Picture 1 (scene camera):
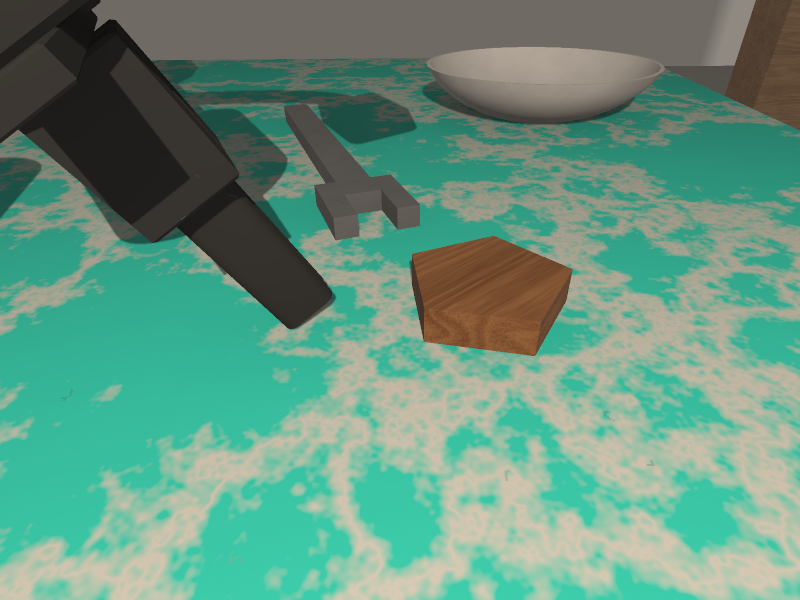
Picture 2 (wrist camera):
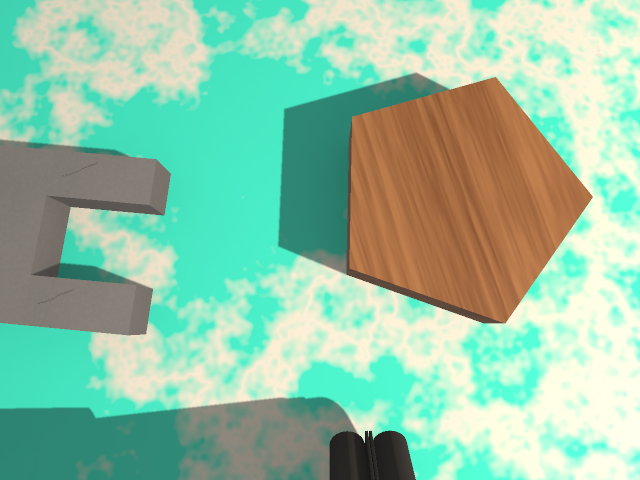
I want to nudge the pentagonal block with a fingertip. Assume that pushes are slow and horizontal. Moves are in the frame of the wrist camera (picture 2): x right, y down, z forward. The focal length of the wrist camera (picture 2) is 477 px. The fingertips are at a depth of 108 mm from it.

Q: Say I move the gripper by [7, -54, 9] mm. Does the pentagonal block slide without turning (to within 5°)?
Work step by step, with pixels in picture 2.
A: The push goes from [367, 466] to [393, 230].
In picture 2, it goes mostly up.
The center of mass is at [450, 200].
The push's line passes left of the center of mass.
Pushing up, left of the center of mass, turns it clockwise.
Answer: No.
